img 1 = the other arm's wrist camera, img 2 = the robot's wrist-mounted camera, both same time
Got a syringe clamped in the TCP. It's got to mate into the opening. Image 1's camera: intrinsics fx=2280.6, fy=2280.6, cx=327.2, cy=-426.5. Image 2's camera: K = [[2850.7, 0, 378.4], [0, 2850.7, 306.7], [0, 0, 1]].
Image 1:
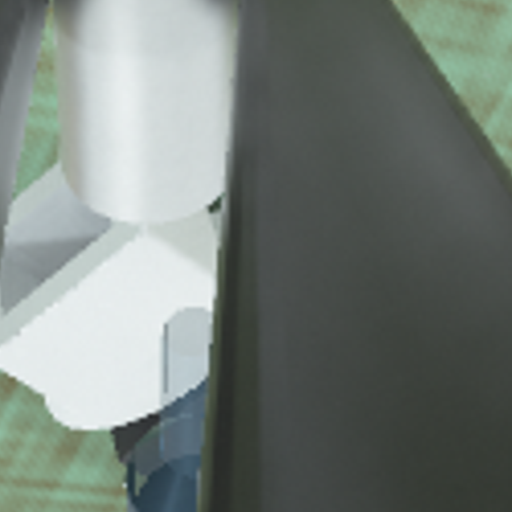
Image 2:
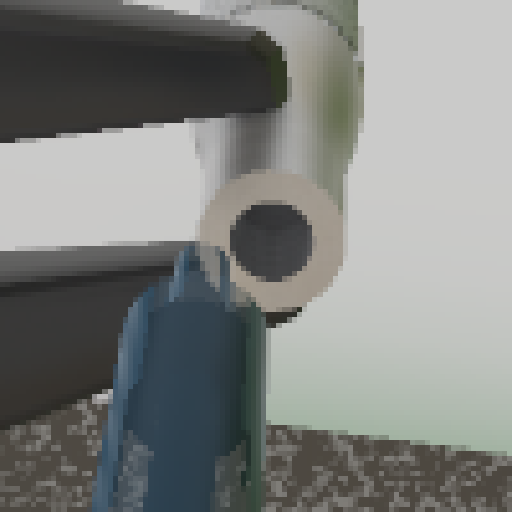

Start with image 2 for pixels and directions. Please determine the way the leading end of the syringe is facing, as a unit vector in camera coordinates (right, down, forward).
[-0.02, -0.34, 0.94]

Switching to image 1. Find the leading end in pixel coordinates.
(192, 331)

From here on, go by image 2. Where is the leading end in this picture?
(203, 268)

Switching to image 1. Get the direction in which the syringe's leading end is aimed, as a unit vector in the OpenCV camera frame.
[0.01, -0.83, -0.55]

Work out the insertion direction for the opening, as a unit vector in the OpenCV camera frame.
[0.03, -0.83, -0.55]

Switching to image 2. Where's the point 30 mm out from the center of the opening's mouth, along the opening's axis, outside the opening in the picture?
(266, 402)

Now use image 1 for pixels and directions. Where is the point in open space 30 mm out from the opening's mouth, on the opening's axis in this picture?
(156, 461)

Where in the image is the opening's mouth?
(150, 153)

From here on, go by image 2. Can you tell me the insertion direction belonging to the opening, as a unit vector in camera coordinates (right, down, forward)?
[-0.02, -0.35, 0.93]

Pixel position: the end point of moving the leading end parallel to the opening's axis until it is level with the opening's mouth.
(208, 214)

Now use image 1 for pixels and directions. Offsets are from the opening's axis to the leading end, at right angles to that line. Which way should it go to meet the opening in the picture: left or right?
Left

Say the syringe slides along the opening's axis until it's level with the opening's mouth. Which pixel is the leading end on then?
(191, 207)

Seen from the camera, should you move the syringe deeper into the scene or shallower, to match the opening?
Deeper

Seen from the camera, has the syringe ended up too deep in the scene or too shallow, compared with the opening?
Too shallow

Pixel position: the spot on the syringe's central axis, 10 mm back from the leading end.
(196, 433)

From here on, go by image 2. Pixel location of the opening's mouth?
(271, 241)

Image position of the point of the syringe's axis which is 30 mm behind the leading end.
(185, 437)

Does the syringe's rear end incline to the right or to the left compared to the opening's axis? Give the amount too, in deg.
0°
